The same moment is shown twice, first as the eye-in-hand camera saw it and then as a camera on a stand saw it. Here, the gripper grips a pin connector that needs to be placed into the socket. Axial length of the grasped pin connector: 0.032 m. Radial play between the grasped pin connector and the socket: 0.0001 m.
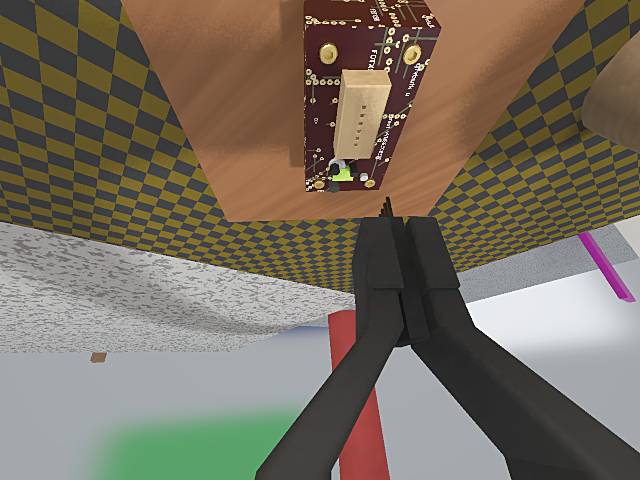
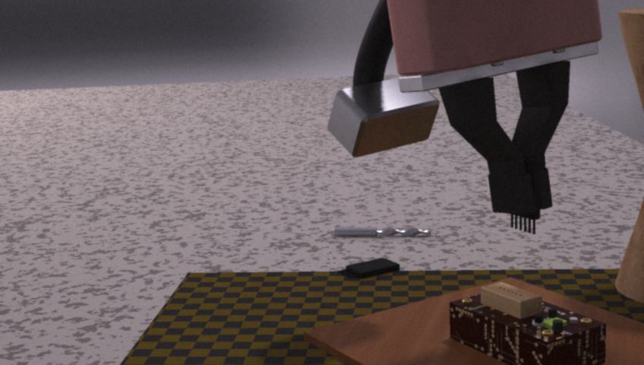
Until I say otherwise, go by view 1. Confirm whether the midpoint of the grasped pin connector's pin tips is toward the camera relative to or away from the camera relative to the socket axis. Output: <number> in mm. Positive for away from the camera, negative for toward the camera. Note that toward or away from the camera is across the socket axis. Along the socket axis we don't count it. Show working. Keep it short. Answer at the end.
View 1: tip at [381, 212], socket at [359, 128]
View 2: tip at [522, 230], socket at [510, 291]
Let g be the gap along the axis, d the offset away from view 1's camera, and s the offset to the right in view 1
s ≈ 0.5 mm
In view 1 it looks 21.2 mm out along the axis: 0.63 g + 0.77 d = 21.2
In view 2 it looks 25.1 mm out along the axis: 0.95 g - 0.14 d + 0.29 s = 25.1
Solving: g = 27.1 mm, d = 5.4 mm
Answer: 5.4

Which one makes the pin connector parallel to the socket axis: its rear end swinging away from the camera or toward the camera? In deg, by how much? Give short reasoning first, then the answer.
If it were straight, the pin connector would be seen about 57° from end-on
It's seen about 58° from end-on
Its rear end leans 58 - 57 = 1° away from the camera, so its tip points toward the camera
Answer: Toward, 1°

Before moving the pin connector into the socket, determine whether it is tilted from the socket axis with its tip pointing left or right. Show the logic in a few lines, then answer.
Tip at [381, 212]
30 mm back along its center line: [403, 334]
If it were straight, that would be at [409, 334]
The difference has a component of 5.8 px left
At about 5.12 px/mm, that's 5.8 / 5.12 = 1.1 mm
Its rear end leans asin(1.1 / 30) = 2° that way, so its tip points right
Answer: Right
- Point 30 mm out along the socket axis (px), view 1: [378, 211]
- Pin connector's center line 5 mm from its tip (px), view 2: [522, 219]
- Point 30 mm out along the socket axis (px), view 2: [510, 222]
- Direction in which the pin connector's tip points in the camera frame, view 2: [0.06, 0.97, 0.25]
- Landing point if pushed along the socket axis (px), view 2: [522, 292]
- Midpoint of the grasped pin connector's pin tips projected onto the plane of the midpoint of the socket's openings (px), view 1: [364, 140]

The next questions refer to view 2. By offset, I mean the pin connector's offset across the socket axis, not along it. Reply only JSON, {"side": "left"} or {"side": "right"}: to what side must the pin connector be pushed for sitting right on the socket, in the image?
{"side": "left"}

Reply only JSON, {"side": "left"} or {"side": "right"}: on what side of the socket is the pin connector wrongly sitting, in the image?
{"side": "right"}

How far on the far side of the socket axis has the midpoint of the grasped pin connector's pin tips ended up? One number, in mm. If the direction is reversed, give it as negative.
-1.8
